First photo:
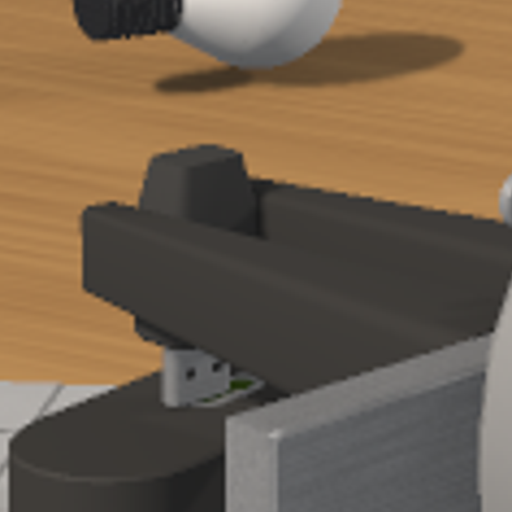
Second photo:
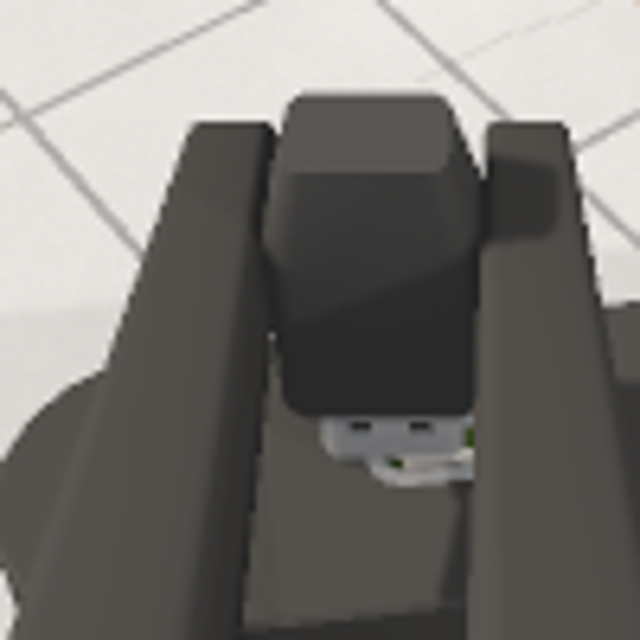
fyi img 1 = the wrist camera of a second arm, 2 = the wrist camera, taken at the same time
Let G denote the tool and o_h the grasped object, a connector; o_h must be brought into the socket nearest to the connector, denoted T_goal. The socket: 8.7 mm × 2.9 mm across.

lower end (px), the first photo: (196, 397)
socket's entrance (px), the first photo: (223, 391)
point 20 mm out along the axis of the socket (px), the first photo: (221, 208)
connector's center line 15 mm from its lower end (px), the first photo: (196, 259)
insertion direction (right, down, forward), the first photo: [-0.03, 0.97, 0.25]
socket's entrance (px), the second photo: (456, 446)
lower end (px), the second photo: (394, 444)
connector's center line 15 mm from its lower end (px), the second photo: (379, 276)
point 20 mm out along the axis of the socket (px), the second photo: (435, 217)
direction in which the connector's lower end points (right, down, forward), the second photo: [0.00, 0.67, 0.74]
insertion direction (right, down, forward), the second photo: [0.02, 0.67, 0.74]
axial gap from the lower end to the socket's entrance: 0.2 mm
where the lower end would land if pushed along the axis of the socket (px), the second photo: (395, 446)
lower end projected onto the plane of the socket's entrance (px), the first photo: (196, 399)
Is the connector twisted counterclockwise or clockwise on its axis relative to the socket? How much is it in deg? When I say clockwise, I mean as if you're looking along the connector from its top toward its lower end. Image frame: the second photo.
clockwise, 7 deg
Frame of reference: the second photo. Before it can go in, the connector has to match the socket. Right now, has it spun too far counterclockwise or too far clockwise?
clockwise
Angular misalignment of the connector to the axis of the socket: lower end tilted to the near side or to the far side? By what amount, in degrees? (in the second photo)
0 deg
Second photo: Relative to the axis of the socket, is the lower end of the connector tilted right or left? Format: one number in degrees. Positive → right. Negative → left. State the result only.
-1
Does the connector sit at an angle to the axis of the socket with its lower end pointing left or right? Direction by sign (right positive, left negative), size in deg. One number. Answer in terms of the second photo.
-1
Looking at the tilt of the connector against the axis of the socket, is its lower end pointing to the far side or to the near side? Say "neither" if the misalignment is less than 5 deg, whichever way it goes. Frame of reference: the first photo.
neither
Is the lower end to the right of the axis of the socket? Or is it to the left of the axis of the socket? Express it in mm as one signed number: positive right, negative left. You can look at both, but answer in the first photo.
-2.8
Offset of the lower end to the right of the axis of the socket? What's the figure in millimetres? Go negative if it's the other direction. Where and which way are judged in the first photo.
-2.8
